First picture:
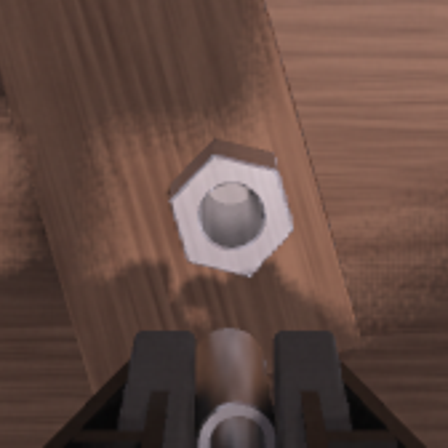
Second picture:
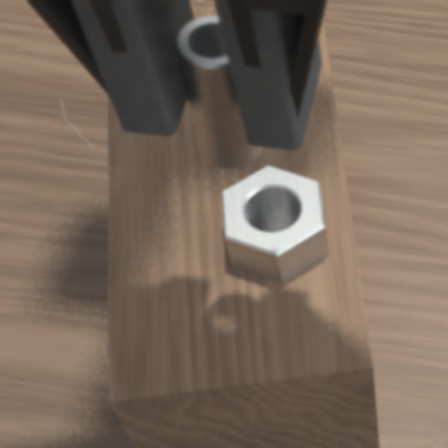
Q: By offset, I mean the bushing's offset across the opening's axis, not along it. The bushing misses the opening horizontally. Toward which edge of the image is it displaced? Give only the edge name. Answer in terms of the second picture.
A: left
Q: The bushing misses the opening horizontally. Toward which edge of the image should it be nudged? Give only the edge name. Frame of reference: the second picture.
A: right
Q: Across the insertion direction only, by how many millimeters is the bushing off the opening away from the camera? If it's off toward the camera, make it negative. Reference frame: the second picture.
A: -8.9 mm
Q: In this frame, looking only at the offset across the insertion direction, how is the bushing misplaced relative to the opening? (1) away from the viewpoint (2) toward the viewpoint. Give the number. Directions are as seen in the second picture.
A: 2
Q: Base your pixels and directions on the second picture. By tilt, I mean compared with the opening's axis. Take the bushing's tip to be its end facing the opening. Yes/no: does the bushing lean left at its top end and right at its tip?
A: no
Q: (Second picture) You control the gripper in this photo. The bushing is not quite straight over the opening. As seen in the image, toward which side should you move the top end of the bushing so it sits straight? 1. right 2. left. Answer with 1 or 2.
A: 2
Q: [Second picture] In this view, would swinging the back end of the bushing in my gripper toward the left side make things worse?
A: No
